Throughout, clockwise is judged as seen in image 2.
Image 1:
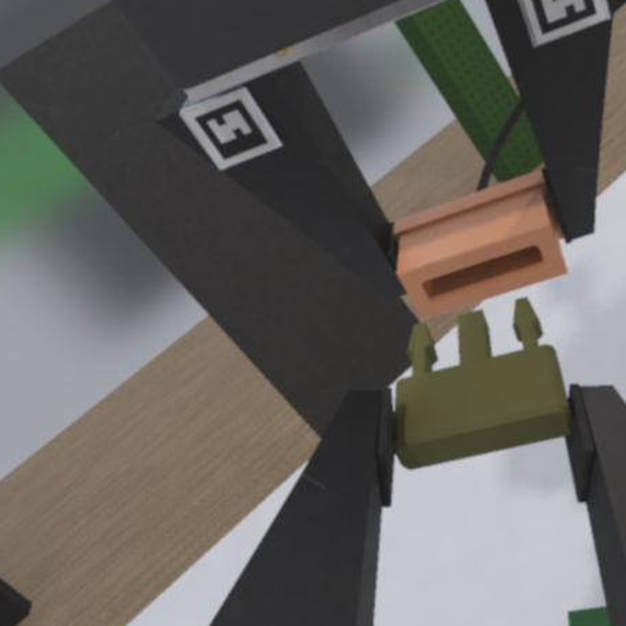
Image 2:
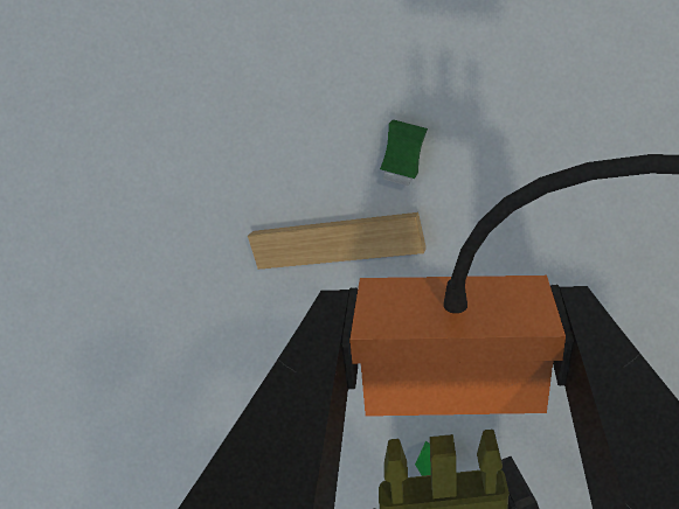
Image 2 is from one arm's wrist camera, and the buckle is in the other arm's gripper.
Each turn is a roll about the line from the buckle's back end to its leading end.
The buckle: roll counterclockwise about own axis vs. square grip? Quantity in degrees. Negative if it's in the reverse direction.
-16.0

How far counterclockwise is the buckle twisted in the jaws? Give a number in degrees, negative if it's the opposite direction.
-16.0
